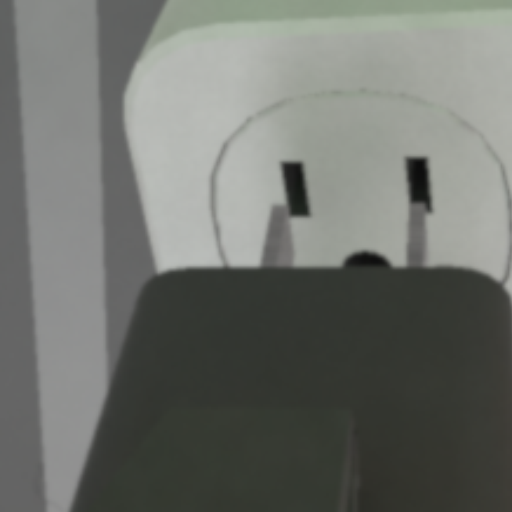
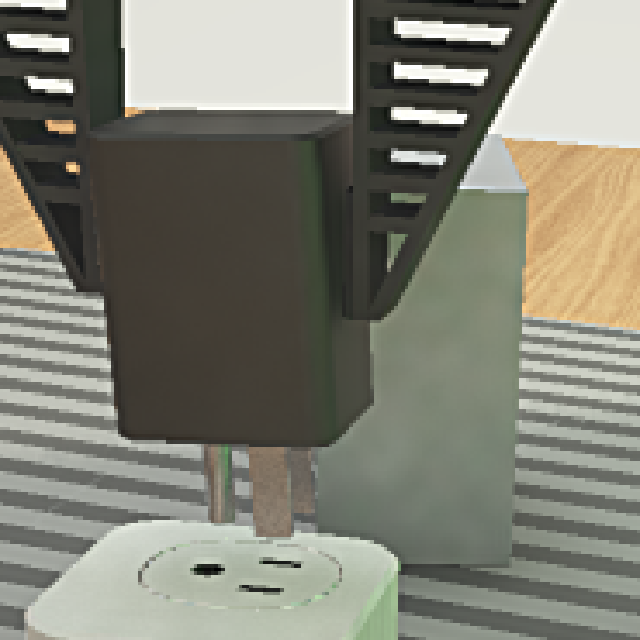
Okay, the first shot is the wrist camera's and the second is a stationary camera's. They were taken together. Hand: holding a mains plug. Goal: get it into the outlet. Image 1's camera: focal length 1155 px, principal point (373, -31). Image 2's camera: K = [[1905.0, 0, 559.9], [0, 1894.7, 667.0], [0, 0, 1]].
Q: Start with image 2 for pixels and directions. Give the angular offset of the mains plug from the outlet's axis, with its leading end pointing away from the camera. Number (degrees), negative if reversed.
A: -1
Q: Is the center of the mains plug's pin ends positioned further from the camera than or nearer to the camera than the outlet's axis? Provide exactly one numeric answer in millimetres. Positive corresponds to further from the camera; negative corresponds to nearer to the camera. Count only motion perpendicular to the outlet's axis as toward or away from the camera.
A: -1.2
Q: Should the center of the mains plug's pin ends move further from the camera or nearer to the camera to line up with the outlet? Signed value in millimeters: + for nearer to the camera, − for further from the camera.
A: -1.2
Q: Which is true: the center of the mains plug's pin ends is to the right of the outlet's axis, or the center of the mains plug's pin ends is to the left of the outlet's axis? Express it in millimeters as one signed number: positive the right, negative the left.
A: 2.6
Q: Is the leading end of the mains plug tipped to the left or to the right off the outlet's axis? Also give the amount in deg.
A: right, 4 deg
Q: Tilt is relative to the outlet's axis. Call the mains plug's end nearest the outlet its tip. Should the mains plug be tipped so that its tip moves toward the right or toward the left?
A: Its tip should move toward the left.
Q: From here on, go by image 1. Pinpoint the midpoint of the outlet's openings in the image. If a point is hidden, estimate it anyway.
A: (361, 227)
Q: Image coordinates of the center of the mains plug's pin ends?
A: (355, 266)
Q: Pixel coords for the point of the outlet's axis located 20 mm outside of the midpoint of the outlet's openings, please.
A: (344, 371)
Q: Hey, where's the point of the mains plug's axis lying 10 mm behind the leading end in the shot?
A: (346, 348)
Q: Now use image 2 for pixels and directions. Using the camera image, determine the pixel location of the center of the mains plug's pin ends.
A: (256, 523)
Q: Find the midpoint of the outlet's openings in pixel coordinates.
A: (241, 573)
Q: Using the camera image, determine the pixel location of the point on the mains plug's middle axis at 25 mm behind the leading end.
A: (245, 377)
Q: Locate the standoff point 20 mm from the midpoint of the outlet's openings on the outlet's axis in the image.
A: (239, 460)
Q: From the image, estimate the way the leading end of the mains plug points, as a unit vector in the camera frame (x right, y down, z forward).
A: [0.01, 0.92, 0.40]
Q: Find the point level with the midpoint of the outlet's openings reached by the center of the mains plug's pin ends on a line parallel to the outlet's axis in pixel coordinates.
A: (257, 575)
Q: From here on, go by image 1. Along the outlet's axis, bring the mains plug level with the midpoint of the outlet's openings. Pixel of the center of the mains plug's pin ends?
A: (362, 205)
